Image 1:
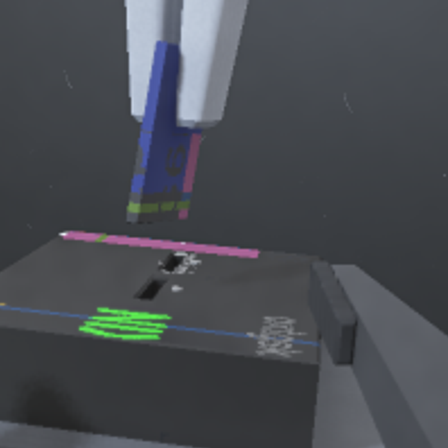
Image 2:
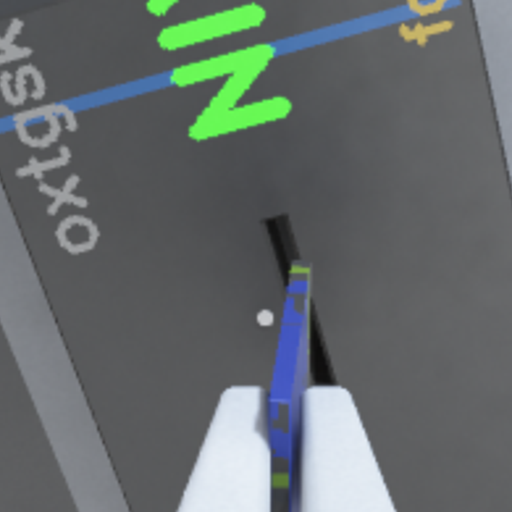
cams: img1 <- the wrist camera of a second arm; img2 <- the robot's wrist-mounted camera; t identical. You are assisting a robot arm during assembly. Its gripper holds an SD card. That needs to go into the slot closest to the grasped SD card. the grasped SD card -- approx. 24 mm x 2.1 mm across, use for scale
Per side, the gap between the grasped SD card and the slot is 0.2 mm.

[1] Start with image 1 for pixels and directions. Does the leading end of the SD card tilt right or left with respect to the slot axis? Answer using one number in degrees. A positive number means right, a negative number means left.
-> -5
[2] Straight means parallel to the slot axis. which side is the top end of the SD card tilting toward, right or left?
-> right
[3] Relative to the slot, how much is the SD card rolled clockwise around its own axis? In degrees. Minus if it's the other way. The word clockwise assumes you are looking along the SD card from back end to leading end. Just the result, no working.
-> 16
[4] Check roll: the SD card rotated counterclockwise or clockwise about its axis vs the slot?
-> Clockwise
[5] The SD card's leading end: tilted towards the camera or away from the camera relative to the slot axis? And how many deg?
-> 1° towards
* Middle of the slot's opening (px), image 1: [152, 287]
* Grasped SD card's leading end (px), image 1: [157, 220]
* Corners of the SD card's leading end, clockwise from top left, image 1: [125, 222], [176, 216], [186, 218], [136, 224]
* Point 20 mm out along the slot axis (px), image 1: [160, 179]
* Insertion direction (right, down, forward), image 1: [-0.07, 0.99, 0.12]
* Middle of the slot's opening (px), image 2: [300, 308]
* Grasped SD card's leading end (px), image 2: [301, 351]
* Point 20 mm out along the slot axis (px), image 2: [302, 380]
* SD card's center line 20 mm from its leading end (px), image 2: [289, 440]
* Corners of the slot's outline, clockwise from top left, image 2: [264, 223], [283, 218], [334, 388], [315, 392]
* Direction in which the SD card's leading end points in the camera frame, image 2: [0.07, -0.53, 0.85]
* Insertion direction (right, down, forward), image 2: [0.00, -0.49, 0.87]
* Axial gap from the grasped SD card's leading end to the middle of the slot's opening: 12.5 mm
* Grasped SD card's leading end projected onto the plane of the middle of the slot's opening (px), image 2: [300, 308]
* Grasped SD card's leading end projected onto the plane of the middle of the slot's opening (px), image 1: [152, 287]
